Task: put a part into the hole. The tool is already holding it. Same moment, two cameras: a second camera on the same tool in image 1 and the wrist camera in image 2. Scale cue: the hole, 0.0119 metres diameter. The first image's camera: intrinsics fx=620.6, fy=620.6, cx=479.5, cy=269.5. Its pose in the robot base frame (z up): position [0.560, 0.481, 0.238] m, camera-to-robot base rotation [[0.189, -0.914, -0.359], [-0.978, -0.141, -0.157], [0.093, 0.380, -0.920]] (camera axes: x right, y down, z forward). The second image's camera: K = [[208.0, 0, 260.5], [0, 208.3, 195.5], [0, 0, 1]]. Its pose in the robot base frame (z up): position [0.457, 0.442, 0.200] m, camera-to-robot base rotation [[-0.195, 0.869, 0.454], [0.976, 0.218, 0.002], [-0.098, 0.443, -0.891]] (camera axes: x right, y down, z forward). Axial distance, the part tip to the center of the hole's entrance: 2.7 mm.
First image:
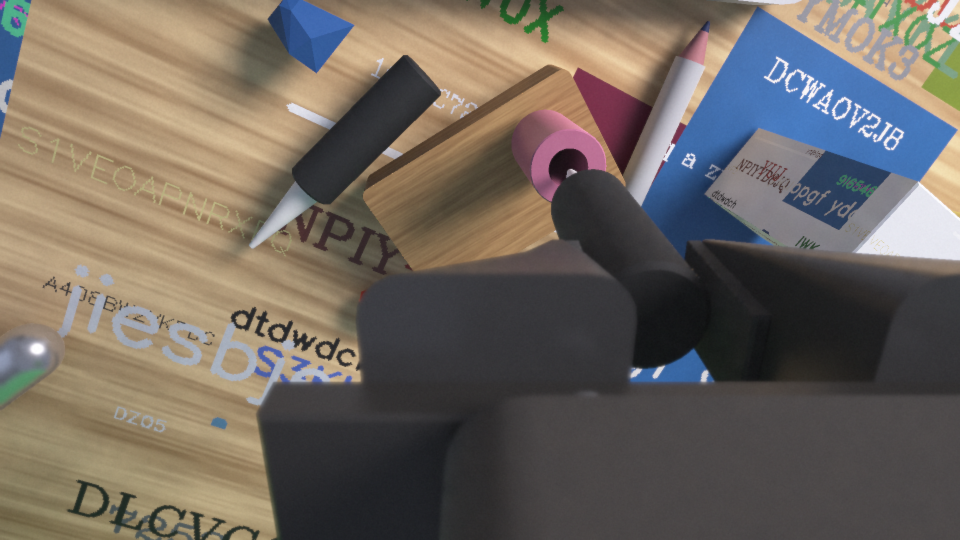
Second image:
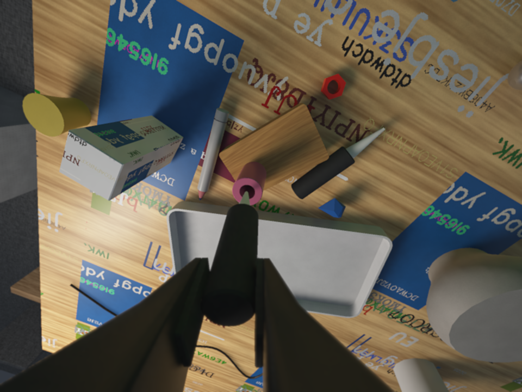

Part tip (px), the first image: [570, 172]
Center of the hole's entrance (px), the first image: [568, 168]
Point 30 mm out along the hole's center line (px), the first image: [595, 196]
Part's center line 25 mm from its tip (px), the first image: [584, 197]
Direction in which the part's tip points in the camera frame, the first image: [0.00, -0.39, 0.92]
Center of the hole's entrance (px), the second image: [247, 192]
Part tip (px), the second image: [246, 192]
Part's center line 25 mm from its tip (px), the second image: [243, 209]
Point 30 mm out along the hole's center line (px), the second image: [239, 212]
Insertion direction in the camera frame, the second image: [0.10, -0.44, 0.89]
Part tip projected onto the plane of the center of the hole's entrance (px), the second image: [247, 191]
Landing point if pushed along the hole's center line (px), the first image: [568, 170]
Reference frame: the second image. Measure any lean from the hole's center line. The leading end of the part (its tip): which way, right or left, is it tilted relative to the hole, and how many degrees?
Left, 5°
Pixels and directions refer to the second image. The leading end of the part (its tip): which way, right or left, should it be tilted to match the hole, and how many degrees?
Right, 5°
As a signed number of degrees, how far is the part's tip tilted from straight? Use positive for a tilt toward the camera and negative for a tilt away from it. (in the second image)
-2°
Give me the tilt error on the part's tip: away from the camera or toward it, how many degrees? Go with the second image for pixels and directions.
Away from the camera, 2°
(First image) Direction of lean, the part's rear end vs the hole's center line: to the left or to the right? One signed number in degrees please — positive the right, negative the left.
-5
